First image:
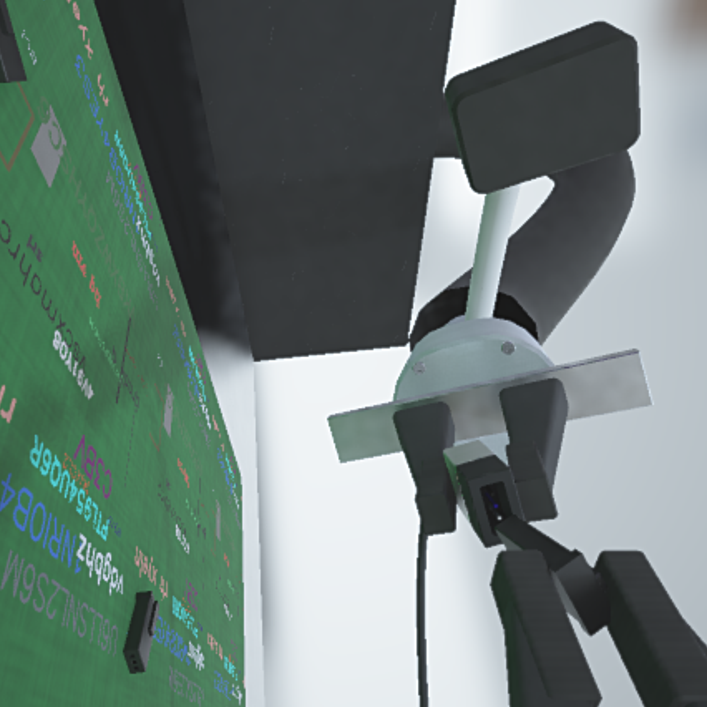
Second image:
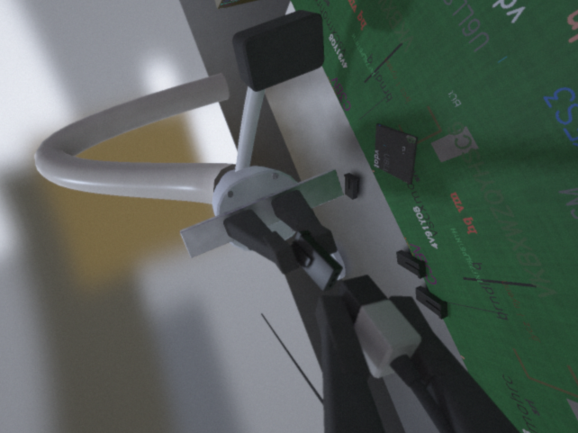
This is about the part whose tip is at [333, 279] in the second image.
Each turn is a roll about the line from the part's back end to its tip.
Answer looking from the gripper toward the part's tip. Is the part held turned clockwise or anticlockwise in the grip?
Anticlockwise
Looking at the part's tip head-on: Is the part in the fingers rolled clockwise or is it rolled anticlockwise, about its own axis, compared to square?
Clockwise
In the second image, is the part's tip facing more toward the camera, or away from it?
Toward
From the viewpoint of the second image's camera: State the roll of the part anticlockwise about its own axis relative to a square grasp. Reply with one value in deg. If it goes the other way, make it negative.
-30
